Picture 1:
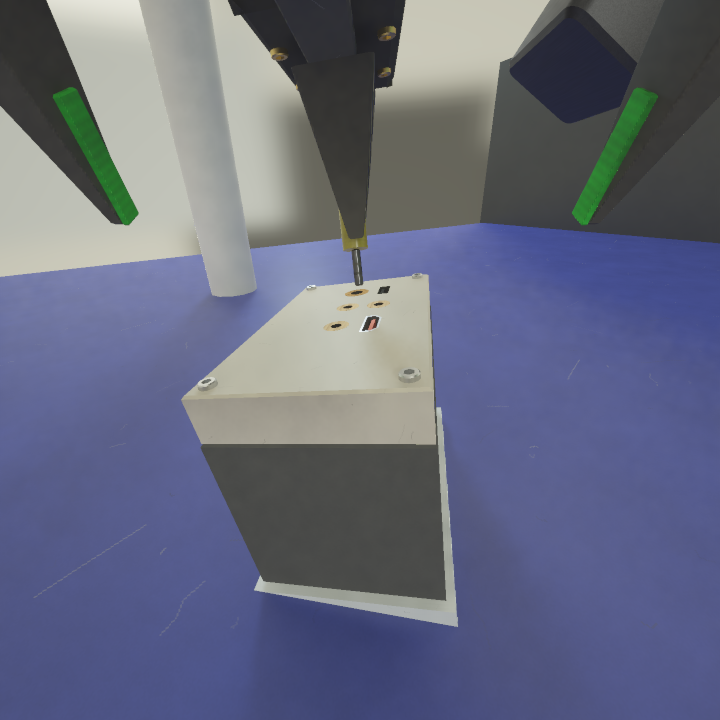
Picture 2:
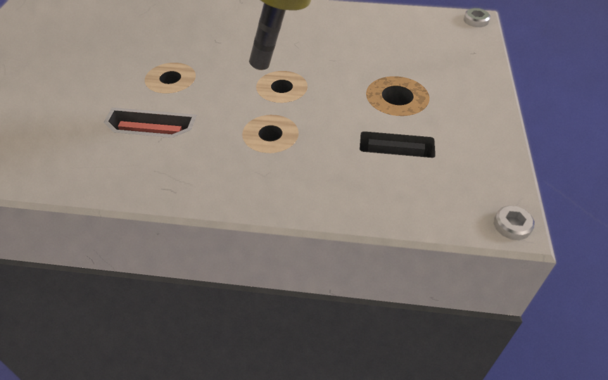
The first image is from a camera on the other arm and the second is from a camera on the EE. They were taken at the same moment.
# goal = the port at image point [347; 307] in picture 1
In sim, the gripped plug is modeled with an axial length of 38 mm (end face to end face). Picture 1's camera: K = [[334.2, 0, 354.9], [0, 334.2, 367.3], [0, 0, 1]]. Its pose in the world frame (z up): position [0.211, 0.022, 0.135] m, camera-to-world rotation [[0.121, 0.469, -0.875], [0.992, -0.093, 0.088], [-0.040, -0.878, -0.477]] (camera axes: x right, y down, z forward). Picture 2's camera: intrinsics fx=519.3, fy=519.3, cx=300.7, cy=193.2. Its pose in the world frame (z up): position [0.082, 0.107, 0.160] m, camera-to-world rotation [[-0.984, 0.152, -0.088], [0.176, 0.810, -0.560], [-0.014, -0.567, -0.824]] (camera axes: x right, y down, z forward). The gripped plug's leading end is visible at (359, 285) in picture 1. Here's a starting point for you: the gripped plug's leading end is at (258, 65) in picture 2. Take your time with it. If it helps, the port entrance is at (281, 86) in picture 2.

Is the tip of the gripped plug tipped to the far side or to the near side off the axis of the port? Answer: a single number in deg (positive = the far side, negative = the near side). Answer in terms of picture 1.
-16.1
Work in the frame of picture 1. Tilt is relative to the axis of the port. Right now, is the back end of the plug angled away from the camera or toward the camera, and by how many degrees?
Away from the camera, 16.1 degrees
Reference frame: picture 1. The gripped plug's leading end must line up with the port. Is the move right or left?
Left
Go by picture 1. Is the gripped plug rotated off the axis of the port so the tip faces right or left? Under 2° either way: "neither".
Left
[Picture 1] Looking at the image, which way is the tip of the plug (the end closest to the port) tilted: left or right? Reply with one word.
left
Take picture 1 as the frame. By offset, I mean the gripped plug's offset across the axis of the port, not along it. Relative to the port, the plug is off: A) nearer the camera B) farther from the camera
A
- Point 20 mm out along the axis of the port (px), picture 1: (339, 259)
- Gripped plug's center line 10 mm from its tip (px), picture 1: (356, 259)
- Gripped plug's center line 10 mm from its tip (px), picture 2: (272, 13)
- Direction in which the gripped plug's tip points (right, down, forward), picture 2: [-0.28, 0.61, 0.74]
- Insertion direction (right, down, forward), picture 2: [0.00, 0.66, 0.75]
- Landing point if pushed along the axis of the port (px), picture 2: (261, 108)
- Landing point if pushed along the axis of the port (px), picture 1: (362, 307)
